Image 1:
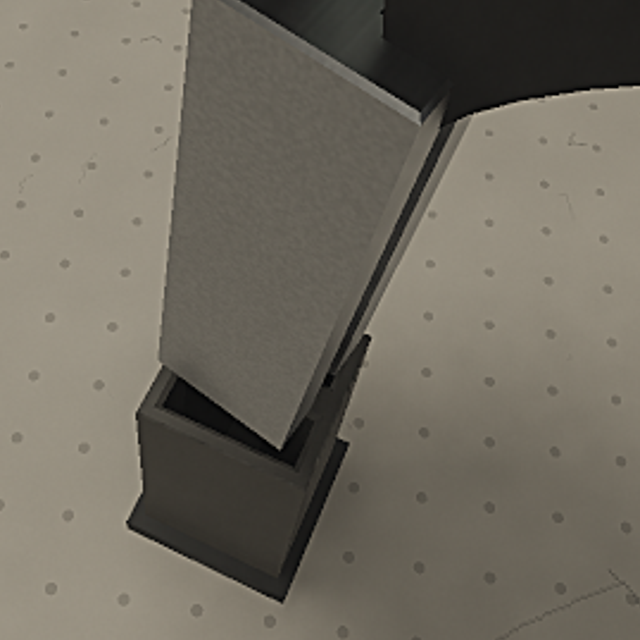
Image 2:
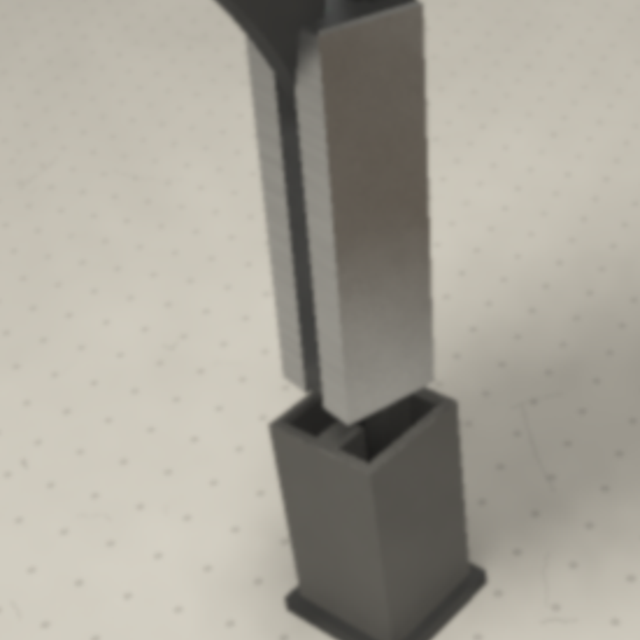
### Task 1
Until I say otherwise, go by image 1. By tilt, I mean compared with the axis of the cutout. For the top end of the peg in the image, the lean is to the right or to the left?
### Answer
right

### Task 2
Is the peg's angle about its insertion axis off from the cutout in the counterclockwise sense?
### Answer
No.

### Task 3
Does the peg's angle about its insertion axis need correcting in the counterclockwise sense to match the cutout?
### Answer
Yes.

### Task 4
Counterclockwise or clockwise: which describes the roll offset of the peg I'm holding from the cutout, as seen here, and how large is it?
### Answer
Clockwise, 11°.
